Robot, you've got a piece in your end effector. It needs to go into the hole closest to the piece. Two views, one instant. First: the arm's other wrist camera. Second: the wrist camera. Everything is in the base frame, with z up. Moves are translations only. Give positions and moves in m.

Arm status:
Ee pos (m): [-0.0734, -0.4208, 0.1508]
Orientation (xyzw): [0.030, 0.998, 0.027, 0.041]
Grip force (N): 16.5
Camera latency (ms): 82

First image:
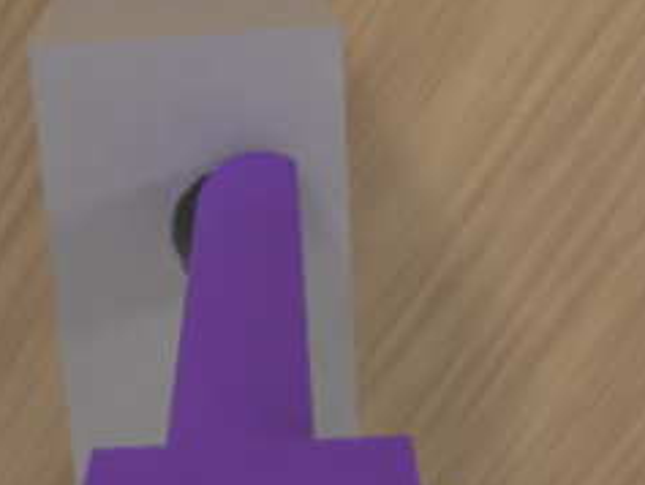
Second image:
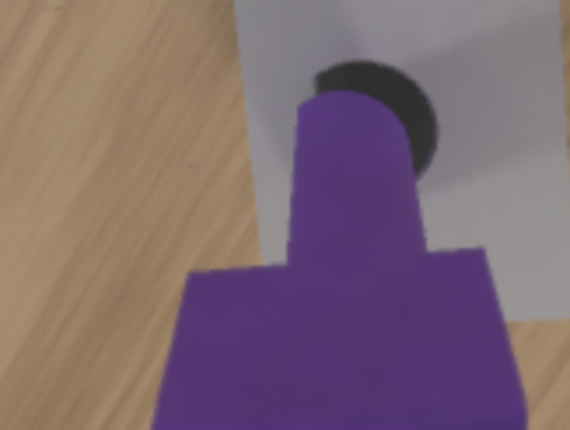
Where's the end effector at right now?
[-0.0734, -0.4208, 0.1508]

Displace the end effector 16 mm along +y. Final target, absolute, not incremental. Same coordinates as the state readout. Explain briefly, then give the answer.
Now at [-0.0734, -0.4208, 0.1508]
Move by [0.0000, 0.0160, 0.0000]
x: -0.0734 + 0.0000 = -0.0734
y: -0.4208 + 0.0160 = -0.4048
z: 0.1508 + 0.0000 = 0.1508
So: [-0.0734, -0.4048, 0.1508]
